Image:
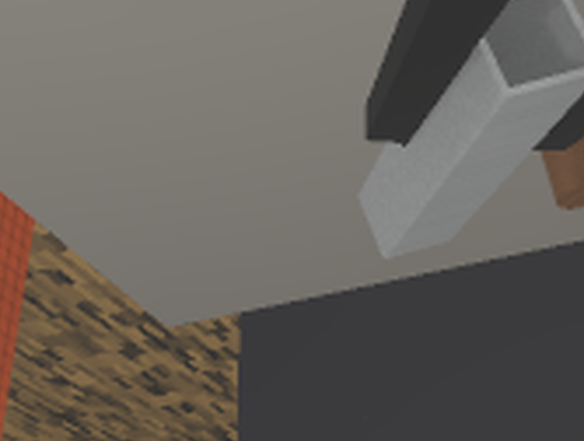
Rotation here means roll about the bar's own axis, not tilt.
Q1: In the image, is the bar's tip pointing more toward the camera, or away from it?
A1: away

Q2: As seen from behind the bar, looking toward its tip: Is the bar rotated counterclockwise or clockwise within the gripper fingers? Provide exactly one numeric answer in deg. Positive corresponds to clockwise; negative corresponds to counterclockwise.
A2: -19.9

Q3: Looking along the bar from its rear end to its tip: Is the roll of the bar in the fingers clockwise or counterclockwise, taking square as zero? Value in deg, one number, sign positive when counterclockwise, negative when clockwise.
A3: 19.9

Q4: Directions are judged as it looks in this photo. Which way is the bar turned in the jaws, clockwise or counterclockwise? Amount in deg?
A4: counterclockwise, 19.9 degrees

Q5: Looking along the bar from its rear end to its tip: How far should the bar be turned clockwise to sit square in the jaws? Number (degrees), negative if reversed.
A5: 19.9
